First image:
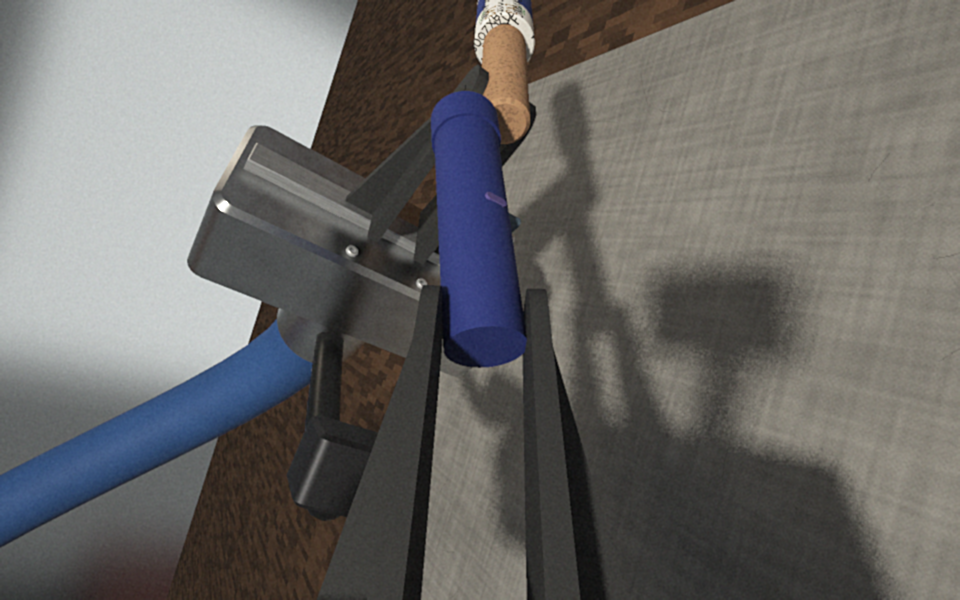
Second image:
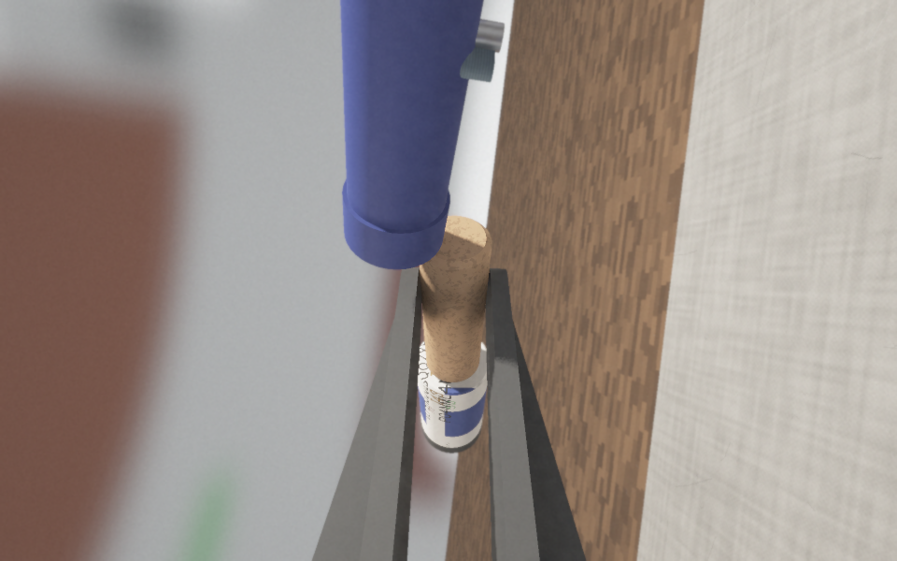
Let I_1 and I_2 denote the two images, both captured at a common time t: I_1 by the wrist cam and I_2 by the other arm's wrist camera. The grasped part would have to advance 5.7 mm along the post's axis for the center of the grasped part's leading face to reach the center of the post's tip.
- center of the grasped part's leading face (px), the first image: (464, 120)
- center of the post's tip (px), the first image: (504, 123)
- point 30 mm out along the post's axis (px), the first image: (504, 179)
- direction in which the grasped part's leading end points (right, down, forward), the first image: [-0.07, -0.83, 0.55]
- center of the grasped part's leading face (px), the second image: (394, 231)
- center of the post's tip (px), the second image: (454, 237)
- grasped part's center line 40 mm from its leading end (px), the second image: (408, 52)
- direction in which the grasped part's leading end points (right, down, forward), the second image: [-0.14, 0.59, 0.79]
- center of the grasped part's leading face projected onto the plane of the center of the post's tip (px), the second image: (396, 249)
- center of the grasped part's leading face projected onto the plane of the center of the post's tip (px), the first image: (465, 111)
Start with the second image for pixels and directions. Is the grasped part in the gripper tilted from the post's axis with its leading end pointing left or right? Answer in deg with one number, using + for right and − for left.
-8
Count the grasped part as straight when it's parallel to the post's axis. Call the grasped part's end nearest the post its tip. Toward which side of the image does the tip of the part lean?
Left
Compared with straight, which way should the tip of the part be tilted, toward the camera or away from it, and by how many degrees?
Toward the camera, 2°
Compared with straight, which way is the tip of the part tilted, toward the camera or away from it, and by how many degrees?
Away from the camera, 2°
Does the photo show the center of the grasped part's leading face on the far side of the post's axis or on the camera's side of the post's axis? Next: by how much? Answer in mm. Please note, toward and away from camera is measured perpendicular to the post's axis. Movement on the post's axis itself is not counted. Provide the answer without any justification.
camera's side, 3 mm
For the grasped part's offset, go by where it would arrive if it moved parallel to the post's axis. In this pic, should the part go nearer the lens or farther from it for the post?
Farther
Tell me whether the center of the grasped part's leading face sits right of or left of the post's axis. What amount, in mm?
left, 14 mm
